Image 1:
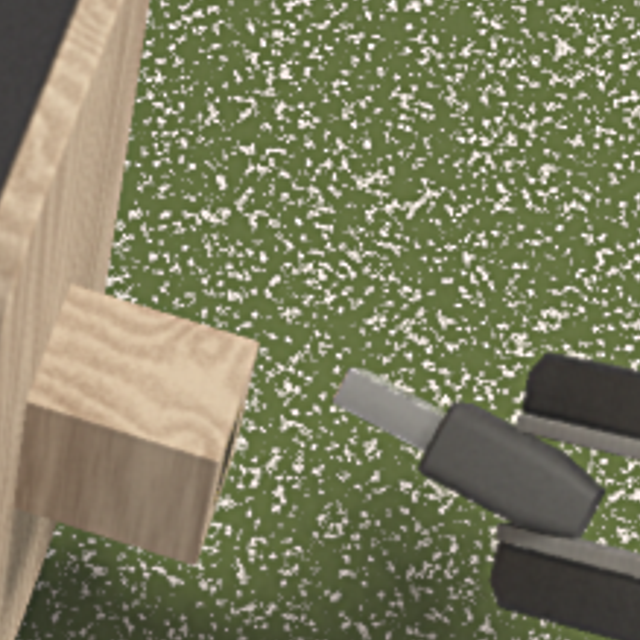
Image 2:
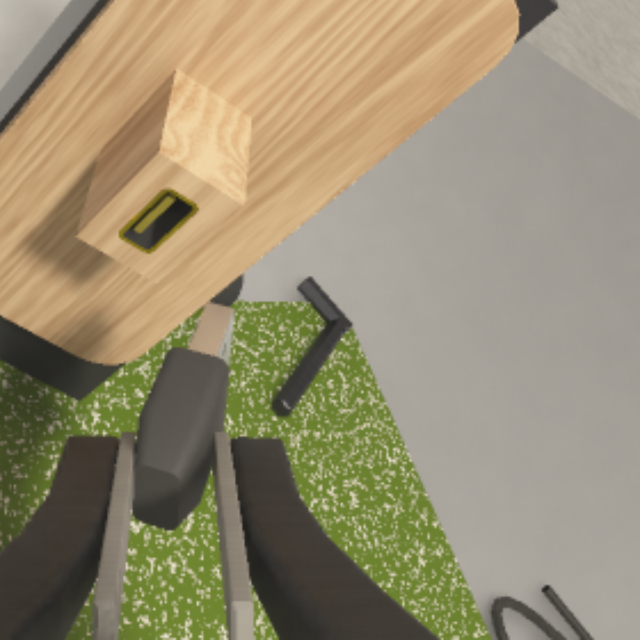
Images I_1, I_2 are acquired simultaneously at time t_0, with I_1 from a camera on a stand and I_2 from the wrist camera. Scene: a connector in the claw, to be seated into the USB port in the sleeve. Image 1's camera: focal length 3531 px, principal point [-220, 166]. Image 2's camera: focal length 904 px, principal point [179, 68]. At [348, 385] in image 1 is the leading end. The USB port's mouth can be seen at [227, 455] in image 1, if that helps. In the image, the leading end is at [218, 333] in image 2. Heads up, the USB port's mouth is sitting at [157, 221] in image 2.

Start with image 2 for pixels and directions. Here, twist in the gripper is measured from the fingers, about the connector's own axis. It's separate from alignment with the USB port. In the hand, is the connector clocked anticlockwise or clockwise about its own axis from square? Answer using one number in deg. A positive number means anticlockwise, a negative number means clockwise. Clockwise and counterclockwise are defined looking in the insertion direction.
-2

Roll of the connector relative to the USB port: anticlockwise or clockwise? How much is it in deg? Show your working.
Across its leading end, its midline runs from [204, 330] to [232, 337]
Matched to the USB port, that would run from [207, 324] to [229, 343]
So it's rolled about 35° anticlockwise
=> 35° anticlockwise

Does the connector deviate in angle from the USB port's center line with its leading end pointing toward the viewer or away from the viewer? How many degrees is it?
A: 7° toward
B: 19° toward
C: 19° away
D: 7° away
D

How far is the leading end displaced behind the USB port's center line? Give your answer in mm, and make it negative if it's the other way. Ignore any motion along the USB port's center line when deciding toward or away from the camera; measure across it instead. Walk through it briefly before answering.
Image 2: leading end at [218, 333], USB port at [157, 221]
Image 1: leading end at [348, 385], USB port at [227, 455]
Let g be the gap along the axis, d the offset away from image 2's camera, and s the offset to the right in image 2
s ≈ 11.7 mm
In image 2 it looks 15.0 mm out along the axis: 0.71 g + 0.7 d - 0.04 s = 15.0
In image 1 it looks 10.7 mm out along the axis: 1.0 g + 0.05 d = 10.7
Solving: g = 10.1 mm, d = 11.8 mm
=> 11.8

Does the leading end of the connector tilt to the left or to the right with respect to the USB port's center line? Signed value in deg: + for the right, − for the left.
11

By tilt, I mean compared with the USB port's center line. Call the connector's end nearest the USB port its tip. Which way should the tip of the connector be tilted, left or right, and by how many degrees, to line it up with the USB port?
Left, 11 degrees

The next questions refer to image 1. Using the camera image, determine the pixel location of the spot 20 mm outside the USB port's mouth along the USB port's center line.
[402, 510]

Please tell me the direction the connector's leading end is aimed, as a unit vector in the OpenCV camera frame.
[-0.83, -0.45, 0.31]

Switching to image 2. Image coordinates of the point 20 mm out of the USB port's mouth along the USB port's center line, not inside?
[138, 324]

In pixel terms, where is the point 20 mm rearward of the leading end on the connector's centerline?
[179, 434]

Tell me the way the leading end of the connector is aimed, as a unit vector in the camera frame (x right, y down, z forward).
[0.29, -0.43, 0.85]

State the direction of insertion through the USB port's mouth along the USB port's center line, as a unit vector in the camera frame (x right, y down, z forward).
[0.12, -0.57, 0.81]

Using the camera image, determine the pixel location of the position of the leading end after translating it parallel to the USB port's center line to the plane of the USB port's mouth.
[223, 283]

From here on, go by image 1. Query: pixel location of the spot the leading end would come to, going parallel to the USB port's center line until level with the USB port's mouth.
[261, 359]

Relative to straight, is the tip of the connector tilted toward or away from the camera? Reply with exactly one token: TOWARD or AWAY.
AWAY

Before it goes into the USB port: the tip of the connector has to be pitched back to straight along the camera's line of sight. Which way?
Toward the lens

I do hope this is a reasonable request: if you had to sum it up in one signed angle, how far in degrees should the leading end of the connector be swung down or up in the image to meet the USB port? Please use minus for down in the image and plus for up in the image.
-11°
